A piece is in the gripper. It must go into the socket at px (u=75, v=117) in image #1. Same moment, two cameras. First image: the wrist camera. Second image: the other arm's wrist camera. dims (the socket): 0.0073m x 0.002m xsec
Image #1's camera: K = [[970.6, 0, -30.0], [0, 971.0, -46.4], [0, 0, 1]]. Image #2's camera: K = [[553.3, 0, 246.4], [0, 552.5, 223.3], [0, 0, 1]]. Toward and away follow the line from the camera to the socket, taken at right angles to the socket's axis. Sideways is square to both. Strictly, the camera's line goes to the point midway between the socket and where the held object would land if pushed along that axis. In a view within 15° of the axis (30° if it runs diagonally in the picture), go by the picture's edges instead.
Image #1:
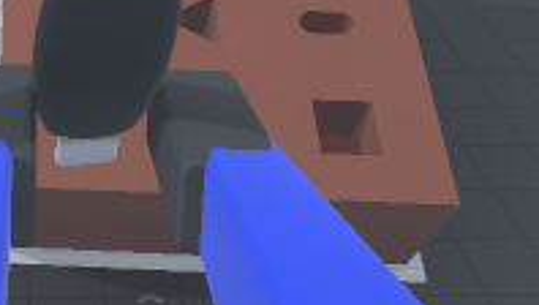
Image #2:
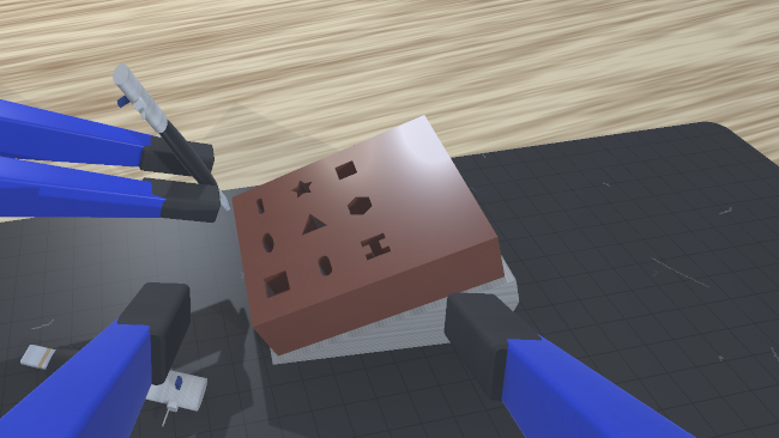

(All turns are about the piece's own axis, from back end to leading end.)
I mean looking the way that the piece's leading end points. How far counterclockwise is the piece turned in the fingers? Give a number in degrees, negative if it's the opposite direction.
8
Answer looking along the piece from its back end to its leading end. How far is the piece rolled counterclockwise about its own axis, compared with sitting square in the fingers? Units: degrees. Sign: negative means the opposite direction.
8
